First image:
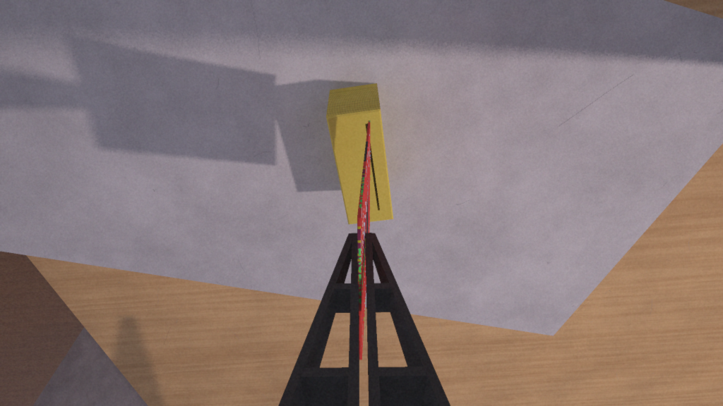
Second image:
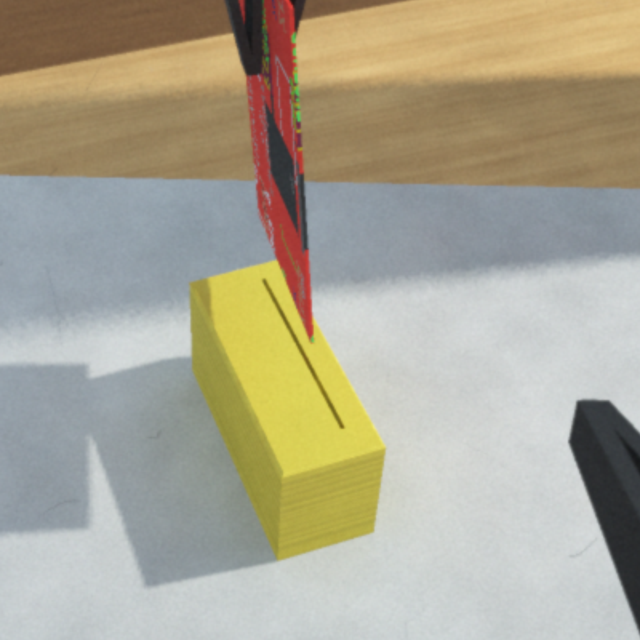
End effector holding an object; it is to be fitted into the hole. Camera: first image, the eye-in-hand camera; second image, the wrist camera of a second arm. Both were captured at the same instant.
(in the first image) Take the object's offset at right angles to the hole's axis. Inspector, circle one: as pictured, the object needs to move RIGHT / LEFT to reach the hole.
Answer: Right
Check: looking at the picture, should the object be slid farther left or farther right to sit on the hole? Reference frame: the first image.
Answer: Farther right
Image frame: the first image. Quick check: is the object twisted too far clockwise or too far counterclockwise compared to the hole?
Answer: clockwise
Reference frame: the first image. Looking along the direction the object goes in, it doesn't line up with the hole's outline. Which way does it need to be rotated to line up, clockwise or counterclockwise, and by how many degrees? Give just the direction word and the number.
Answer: counterclockwise 7
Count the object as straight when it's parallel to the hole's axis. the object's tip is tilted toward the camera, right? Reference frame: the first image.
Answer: no
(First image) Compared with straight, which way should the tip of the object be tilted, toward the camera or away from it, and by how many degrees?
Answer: Toward the camera, 8°
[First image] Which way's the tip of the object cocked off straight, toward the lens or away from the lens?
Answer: Away
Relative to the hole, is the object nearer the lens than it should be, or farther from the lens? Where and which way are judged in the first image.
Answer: Nearer
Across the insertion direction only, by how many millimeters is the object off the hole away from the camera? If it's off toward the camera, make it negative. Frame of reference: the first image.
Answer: -9.0 mm
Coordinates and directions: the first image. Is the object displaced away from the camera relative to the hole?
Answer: No
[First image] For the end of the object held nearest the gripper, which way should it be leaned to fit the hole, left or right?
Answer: right
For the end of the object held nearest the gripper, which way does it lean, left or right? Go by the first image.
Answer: left
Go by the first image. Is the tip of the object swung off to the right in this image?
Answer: Yes.
